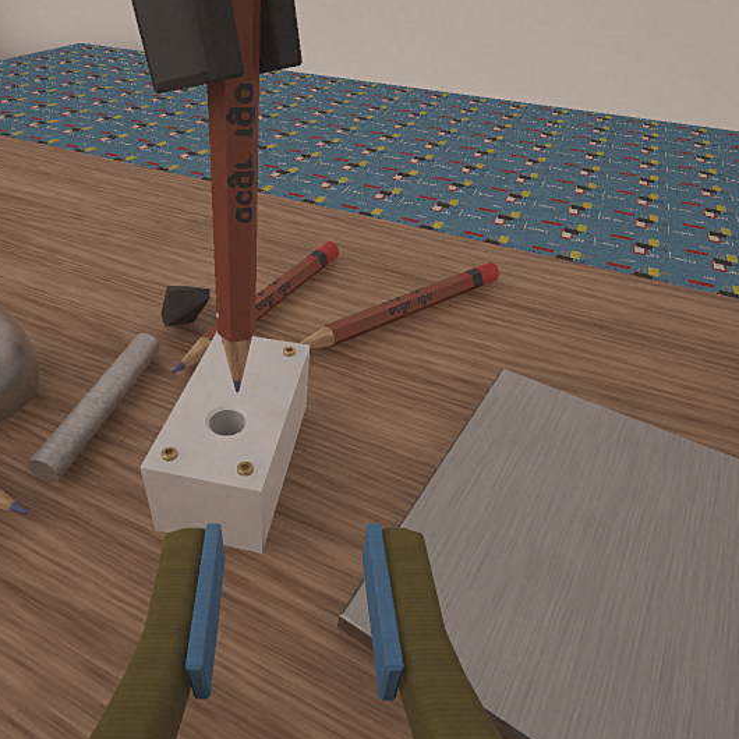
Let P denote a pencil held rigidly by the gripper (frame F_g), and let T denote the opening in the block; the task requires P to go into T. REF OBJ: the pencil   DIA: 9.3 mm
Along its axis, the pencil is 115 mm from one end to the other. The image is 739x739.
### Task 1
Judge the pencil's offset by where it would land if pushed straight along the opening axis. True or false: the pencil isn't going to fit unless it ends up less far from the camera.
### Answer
True
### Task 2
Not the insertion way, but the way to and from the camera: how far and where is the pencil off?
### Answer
1.8 mm too far from the camera
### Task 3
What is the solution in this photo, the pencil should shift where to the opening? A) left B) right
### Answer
A
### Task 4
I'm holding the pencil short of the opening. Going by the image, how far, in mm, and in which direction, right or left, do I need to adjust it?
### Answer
3.1 mm, left
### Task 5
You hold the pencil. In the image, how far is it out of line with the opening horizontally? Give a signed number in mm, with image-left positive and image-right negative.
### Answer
-3.1 mm
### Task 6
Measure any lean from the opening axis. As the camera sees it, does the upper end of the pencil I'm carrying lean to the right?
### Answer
Yes
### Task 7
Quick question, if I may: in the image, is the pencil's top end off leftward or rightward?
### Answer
It is off 1.6° rightward.
